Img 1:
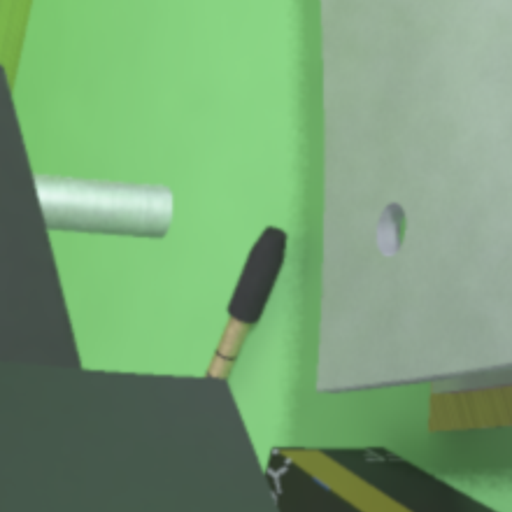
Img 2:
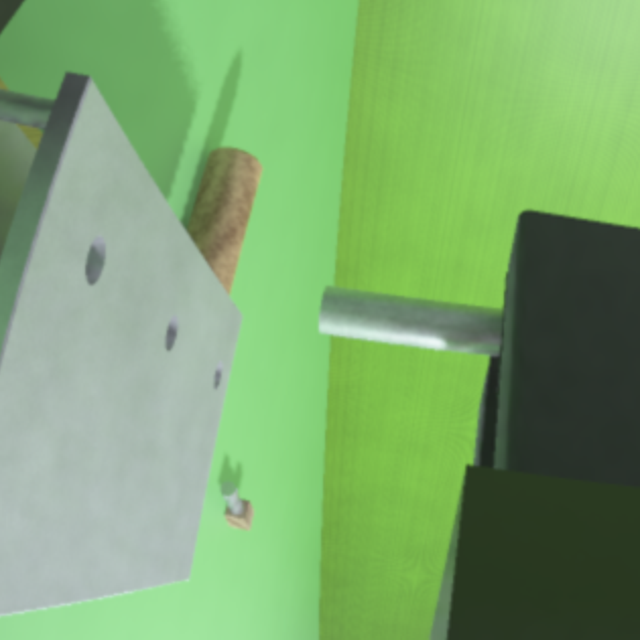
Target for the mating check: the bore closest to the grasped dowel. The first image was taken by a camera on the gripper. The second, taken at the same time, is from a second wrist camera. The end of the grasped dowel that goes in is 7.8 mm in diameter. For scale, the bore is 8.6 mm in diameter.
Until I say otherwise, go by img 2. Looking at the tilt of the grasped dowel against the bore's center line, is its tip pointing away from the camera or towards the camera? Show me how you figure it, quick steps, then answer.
If it were straight, the grasped dowel would be seen about 83° from end-on
It's seen about 81° from end-on
Its rear end leans 83 - 81 = 2° towards the camera, so its tip points away from the camera
So: Away
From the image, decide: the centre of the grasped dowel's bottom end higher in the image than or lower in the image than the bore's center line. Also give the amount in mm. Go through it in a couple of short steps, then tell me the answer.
Tip at (323, 309), bore at (95, 260)
Gap along the axis ≈ 40.5 mm
Pushed straight in, it lands at (93, 259)
Its miss has a component of 0.6 px up in the image
Scale that way ≈ 5.85 px/mm
Offset = 0.6 / 5.85 = 0.1 mm
So: Higher, 0.1 mm
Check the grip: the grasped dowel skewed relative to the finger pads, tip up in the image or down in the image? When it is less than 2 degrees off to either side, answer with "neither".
Down
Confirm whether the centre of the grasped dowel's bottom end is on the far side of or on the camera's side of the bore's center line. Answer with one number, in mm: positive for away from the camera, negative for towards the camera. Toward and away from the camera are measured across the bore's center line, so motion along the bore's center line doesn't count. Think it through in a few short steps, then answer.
Img 2: tip at (323, 309), bore at (95, 260)
Img 1: tip at (163, 212), bore at (391, 229)
Let g be the gap along the axis, d the offset away from img 2's camera, and s the offset downward in img 2
s ≈ -0.1 mm
In img 2 it looks 37.2 mm out along the axis: 0.93 g + 0.37 d = 37.2
In img 1 it looks 1.0 mm across the axis (down is positive): -0.89 d - 0.46 s = 1.0
Solving: g = 40.4 mm, d = -1.1 mm
So: -1.1
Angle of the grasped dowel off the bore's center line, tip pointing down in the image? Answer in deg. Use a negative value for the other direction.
2
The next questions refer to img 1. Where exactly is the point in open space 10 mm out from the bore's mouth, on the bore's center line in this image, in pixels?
(339, 224)
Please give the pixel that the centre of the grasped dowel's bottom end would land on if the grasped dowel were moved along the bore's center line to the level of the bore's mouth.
(391, 235)
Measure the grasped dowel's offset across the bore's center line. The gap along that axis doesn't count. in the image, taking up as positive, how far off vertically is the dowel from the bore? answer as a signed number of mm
-1.0 mm
